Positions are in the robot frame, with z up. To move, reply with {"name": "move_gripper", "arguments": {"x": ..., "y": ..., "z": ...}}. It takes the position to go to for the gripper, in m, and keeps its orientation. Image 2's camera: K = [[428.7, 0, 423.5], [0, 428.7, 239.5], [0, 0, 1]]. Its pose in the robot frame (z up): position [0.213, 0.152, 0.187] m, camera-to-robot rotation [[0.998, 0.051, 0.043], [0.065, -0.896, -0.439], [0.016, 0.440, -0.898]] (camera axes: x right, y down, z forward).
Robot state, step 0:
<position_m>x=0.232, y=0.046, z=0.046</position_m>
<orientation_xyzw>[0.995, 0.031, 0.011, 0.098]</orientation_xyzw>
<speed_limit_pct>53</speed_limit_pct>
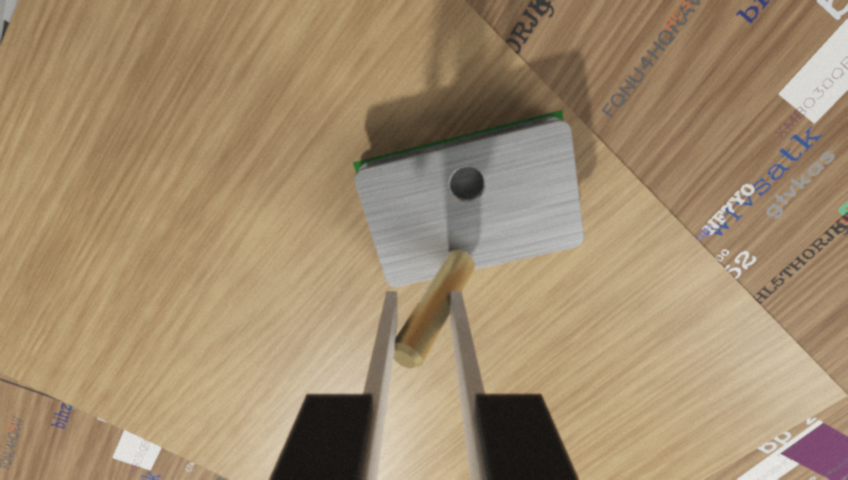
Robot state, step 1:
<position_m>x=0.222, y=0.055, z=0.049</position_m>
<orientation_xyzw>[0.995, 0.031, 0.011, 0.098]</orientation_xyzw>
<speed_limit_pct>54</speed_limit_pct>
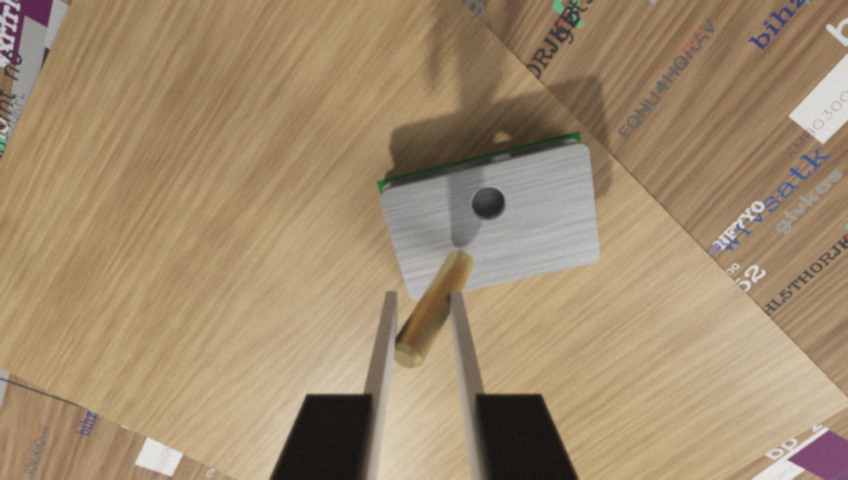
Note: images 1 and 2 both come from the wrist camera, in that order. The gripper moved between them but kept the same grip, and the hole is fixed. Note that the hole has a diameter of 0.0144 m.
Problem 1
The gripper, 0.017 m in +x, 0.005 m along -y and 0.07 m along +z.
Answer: {"name": "move_gripper", "arguments": {"x": 0.239, "y": 0.050, "z": 0.119}}
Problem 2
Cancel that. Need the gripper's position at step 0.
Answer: x=0.232, y=0.046, z=0.046
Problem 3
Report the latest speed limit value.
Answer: 54%
